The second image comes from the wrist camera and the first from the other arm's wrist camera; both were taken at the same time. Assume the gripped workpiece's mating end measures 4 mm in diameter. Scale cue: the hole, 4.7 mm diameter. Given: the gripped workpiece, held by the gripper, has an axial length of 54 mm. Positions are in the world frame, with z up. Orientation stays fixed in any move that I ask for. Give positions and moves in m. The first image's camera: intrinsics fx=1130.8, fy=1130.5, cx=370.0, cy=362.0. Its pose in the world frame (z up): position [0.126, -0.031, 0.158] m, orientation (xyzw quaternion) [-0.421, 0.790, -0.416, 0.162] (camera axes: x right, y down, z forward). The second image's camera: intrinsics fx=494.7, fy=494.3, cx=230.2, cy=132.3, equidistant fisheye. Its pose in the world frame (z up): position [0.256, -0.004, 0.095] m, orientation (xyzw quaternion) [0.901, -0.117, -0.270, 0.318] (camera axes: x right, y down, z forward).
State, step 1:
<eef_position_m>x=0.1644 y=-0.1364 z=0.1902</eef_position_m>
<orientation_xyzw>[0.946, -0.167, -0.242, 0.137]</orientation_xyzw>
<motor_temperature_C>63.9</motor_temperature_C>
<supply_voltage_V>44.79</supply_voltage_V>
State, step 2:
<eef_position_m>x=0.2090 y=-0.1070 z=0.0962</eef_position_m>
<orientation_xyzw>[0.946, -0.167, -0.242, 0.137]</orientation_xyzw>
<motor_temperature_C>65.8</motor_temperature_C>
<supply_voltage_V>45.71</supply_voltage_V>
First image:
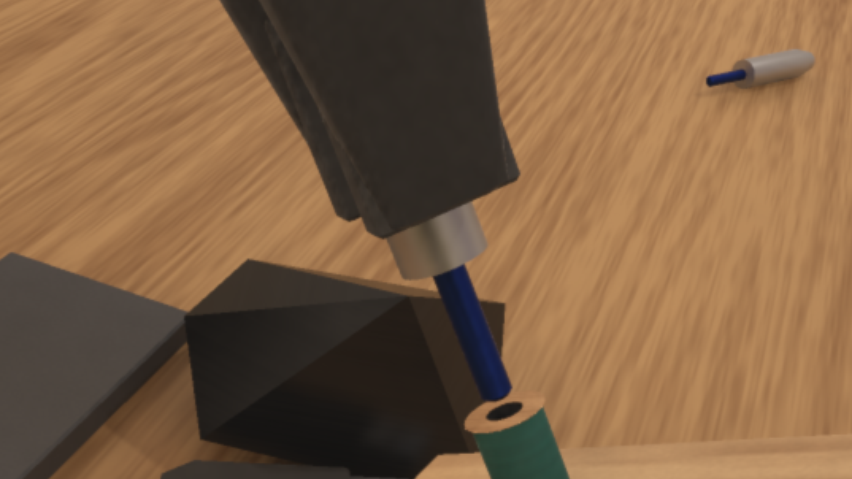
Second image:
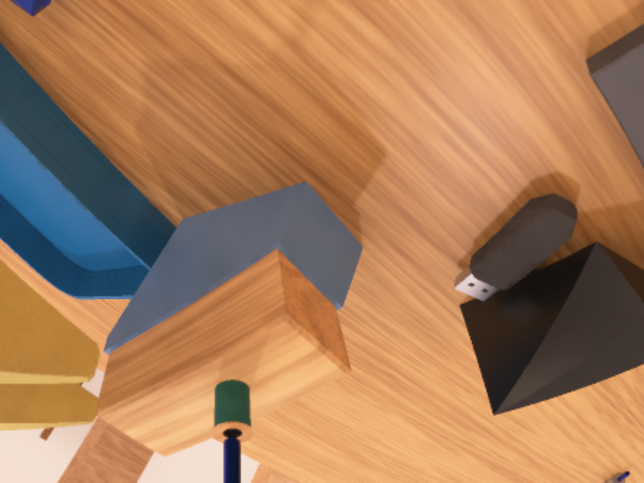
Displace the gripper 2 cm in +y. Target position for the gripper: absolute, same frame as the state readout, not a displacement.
x=0.2090 y=-0.0870 z=0.0962
